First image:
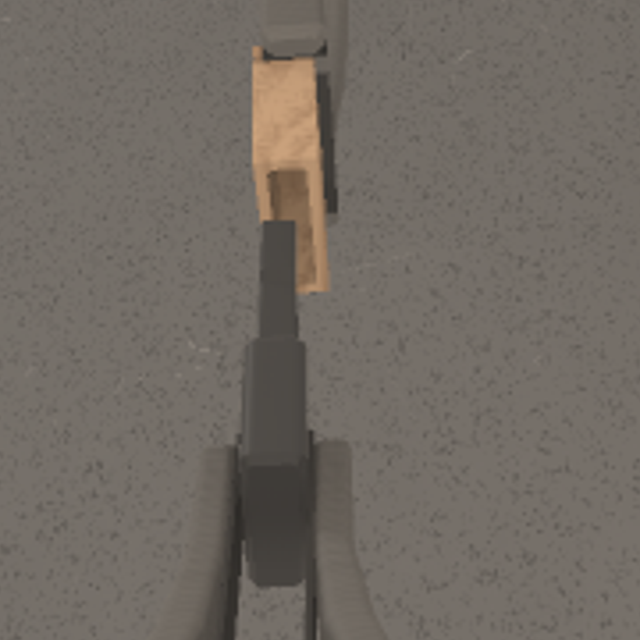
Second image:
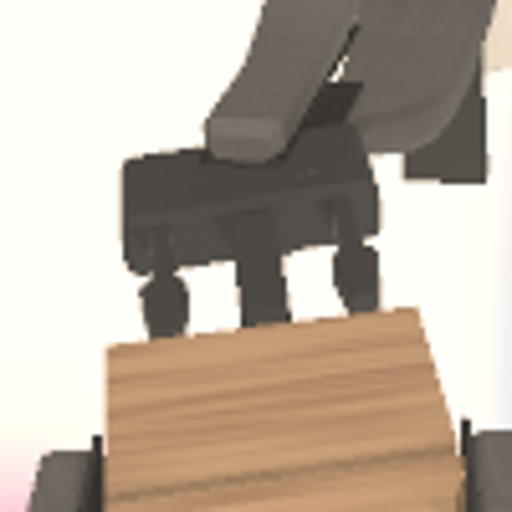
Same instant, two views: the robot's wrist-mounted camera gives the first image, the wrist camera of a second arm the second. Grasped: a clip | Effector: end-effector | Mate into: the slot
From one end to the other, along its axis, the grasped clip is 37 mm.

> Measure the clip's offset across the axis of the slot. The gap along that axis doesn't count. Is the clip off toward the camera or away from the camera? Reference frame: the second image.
away from the camera
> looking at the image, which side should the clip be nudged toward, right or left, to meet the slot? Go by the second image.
left
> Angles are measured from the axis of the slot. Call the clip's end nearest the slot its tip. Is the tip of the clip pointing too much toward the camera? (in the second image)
Yes
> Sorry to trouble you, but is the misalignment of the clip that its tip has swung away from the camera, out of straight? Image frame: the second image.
No
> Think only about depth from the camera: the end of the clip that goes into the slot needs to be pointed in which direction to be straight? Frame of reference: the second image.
Away from the camera
